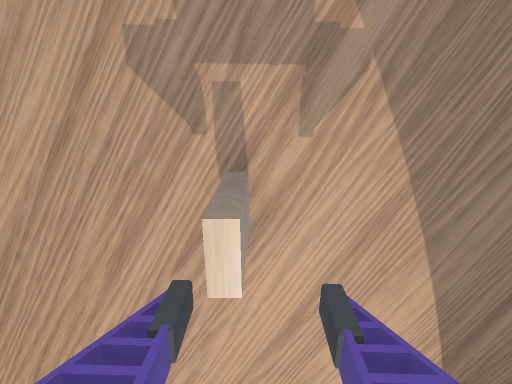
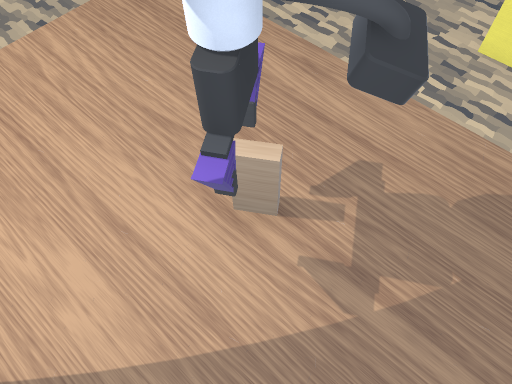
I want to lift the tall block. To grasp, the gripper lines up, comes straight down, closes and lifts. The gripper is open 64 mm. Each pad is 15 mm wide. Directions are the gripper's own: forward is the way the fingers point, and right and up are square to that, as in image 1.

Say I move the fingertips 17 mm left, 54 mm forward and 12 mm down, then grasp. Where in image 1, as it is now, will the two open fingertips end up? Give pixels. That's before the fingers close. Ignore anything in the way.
(188, 257) and (278, 259)

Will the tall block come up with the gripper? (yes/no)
yes

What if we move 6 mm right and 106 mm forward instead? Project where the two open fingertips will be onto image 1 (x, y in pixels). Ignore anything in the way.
(228, 213) and (301, 215)

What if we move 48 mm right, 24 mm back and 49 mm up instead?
(301, 230) and (480, 234)
